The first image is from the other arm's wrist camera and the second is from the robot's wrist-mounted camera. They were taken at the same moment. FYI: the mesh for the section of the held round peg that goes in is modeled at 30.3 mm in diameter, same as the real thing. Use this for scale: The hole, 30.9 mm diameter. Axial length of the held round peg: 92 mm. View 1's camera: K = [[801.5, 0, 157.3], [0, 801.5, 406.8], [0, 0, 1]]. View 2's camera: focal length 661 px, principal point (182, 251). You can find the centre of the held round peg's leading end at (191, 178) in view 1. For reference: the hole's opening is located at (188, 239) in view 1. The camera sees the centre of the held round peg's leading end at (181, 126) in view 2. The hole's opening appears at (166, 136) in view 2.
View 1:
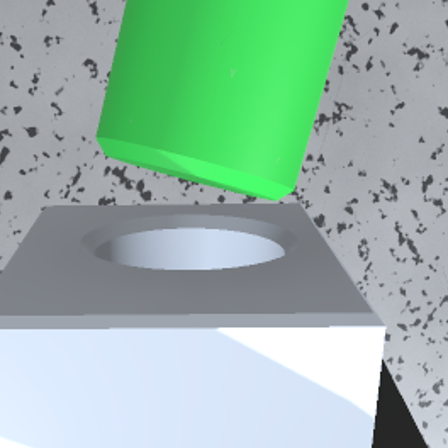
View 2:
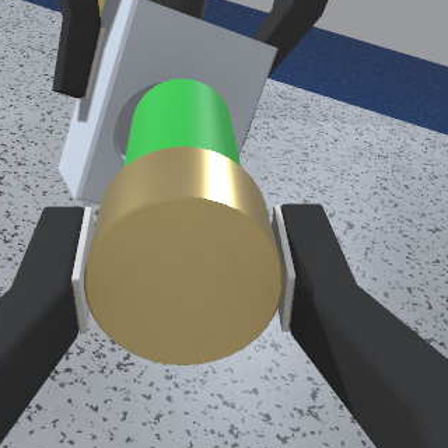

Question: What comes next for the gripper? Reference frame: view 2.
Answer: Tilt the held round peg's back end 18.0° right and 5.8° up in the image, pivoting on its tip. Move the held round peg 2 mm left and 6 mm down in the image. Then push it straight in.
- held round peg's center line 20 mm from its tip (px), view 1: (227, 37)
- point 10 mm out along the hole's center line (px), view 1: (189, 175)
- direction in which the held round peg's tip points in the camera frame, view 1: [-0.25, 0.94, 0.24]
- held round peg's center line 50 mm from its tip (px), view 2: (182, 194)
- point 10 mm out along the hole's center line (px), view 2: (175, 144)
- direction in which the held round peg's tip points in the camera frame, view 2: [0.00, -0.50, 0.87]
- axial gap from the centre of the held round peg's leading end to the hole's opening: 11 mm
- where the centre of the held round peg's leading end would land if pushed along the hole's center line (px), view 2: (171, 119)
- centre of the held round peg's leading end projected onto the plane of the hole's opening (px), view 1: (191, 248)
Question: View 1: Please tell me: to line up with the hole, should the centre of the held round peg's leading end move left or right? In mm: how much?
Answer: 0 mm
